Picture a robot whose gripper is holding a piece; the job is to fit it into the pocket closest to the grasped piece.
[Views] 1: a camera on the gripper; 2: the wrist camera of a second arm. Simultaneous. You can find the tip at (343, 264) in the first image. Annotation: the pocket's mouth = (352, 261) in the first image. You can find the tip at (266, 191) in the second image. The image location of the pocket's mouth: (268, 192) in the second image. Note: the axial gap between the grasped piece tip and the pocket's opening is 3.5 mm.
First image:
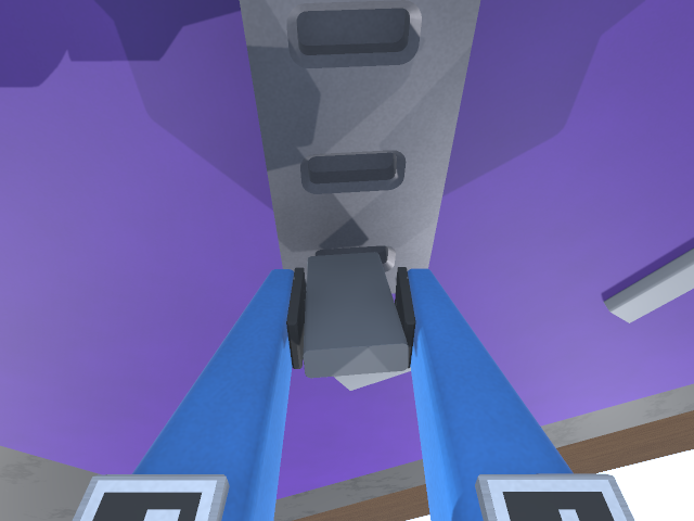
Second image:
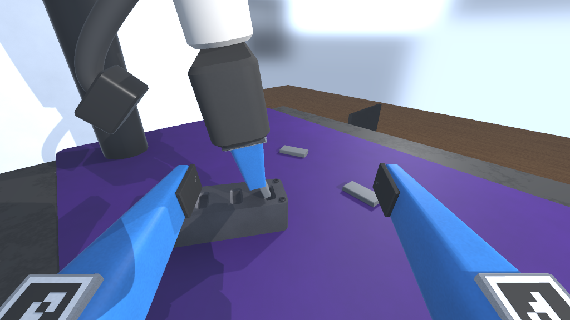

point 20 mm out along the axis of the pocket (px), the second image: (268, 174)
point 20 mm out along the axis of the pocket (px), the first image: (359, 316)
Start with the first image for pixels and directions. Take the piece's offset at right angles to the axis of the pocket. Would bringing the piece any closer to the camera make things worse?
Yes
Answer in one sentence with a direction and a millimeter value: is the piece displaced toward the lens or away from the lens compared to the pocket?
It is displaced 2.9 mm toward the lens.
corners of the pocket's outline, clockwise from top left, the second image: (263, 186), (270, 185), (274, 198), (266, 199)
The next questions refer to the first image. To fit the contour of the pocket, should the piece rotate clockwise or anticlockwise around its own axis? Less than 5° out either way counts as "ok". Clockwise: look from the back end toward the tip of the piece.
ok
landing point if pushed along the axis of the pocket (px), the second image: (266, 194)
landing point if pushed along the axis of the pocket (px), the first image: (342, 255)
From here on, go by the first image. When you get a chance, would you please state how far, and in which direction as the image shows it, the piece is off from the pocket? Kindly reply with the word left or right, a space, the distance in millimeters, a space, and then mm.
left 2.6 mm
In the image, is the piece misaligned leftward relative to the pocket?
Yes
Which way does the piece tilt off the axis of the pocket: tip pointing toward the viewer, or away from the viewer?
away
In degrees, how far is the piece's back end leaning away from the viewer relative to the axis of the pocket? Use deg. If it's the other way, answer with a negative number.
-21
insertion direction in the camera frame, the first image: [-0.09, -0.72, 0.69]
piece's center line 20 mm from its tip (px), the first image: (348, 300)
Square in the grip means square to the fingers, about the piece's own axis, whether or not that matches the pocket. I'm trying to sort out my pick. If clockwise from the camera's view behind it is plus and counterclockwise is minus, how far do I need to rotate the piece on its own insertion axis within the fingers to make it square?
2°
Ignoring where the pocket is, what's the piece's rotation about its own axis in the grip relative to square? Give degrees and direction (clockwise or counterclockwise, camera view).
2° counterclockwise
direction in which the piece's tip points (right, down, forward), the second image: [0.35, 0.78, 0.52]
